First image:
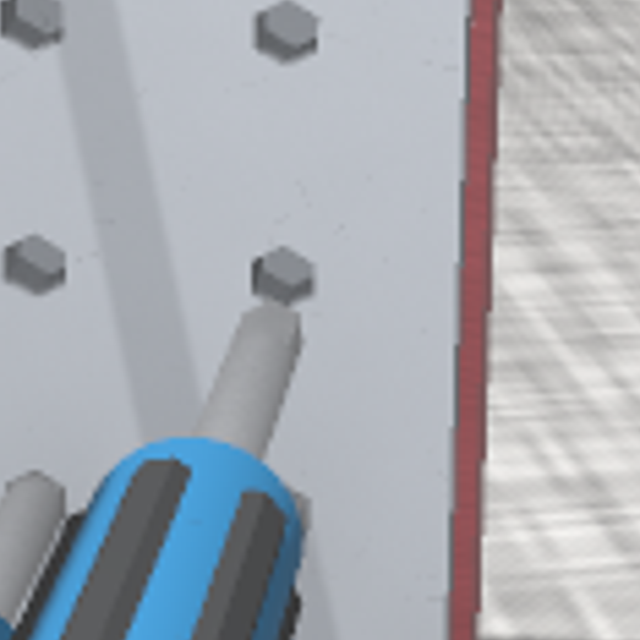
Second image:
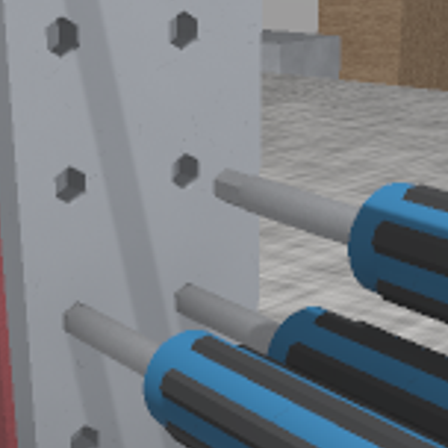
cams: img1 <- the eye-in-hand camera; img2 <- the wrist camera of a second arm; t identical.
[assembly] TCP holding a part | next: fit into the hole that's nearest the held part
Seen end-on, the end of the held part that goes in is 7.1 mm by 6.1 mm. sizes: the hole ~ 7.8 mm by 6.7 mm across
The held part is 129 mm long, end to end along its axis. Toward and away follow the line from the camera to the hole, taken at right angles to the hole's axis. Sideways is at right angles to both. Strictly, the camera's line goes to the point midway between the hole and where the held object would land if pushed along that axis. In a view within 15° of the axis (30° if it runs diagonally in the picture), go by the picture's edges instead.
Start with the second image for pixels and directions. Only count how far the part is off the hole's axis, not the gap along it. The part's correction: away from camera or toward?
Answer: Toward the camera.
